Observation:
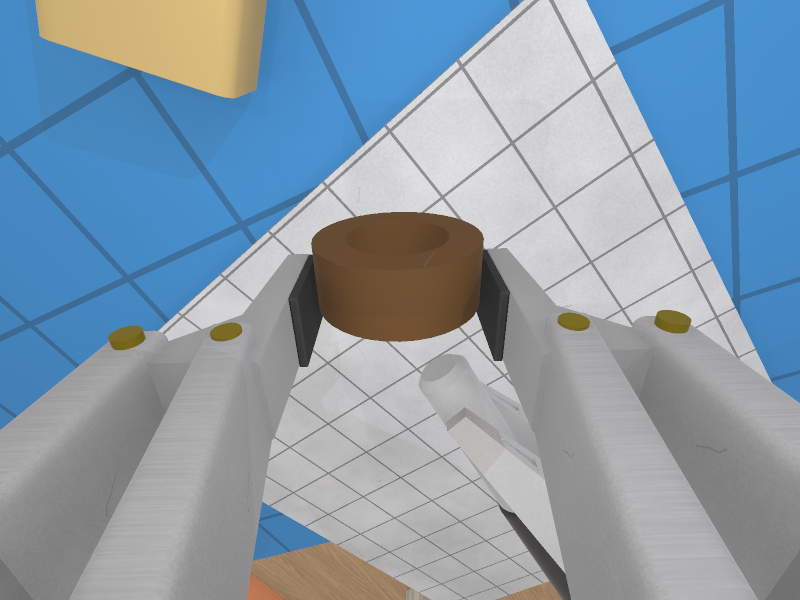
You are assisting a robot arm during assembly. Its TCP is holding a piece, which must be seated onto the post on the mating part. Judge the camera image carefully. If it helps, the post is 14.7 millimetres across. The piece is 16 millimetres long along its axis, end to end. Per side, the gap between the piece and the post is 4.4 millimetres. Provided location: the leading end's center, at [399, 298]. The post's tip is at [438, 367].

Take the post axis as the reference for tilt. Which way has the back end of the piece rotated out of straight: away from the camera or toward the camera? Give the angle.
Toward the camera, 13°

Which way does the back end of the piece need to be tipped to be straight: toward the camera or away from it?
The back end needs to be tipped away from the camera.

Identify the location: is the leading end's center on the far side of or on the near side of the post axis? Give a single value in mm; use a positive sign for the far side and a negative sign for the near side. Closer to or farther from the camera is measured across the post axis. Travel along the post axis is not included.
-1.9

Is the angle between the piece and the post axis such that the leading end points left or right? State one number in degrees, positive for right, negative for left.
-27

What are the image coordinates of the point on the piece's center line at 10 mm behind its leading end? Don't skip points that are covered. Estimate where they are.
[398, 260]

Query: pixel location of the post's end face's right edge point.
[455, 356]

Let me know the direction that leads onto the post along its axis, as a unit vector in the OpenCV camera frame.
[0.52, 0.79, 0.32]

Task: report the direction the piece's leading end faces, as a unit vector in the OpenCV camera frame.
[0.03, 0.88, 0.47]

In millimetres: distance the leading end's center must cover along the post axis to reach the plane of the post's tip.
22.9 mm

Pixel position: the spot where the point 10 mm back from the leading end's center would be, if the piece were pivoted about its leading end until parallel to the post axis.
[377, 265]

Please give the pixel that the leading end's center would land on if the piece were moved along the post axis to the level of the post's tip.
[444, 368]
